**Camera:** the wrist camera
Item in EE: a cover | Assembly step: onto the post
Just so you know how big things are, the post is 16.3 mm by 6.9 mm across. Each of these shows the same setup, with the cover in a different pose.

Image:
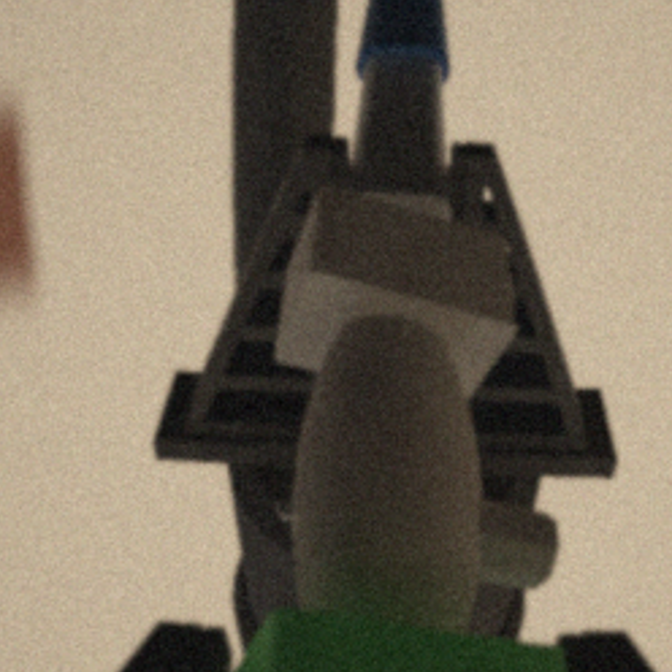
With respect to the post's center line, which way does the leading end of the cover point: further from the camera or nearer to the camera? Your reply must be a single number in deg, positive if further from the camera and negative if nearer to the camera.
-9
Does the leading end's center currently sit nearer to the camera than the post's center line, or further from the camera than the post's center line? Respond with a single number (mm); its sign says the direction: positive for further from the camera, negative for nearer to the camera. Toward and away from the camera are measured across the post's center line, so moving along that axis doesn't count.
-0.1
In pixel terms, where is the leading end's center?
(395, 254)

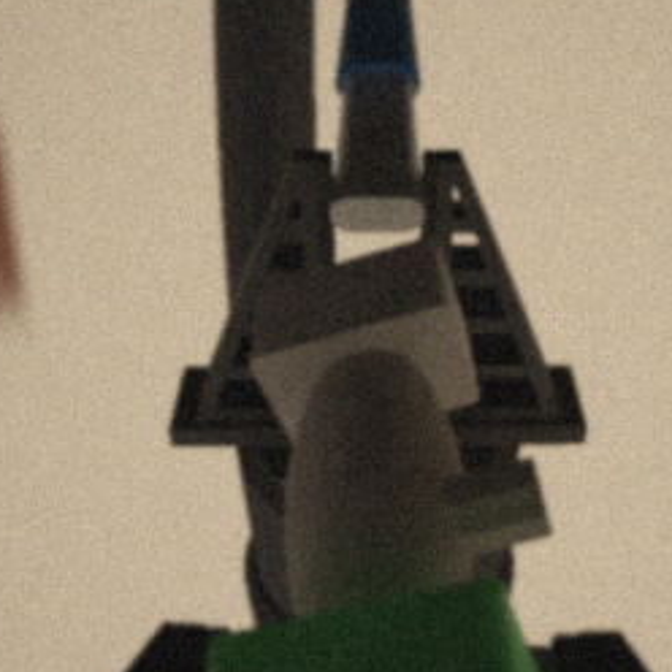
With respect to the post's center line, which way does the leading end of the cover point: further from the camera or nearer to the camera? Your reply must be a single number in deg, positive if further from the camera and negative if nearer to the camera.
0
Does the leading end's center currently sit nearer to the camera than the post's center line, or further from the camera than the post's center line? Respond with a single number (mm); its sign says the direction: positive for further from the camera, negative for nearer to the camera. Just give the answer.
-0.4
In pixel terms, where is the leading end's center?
(362, 306)
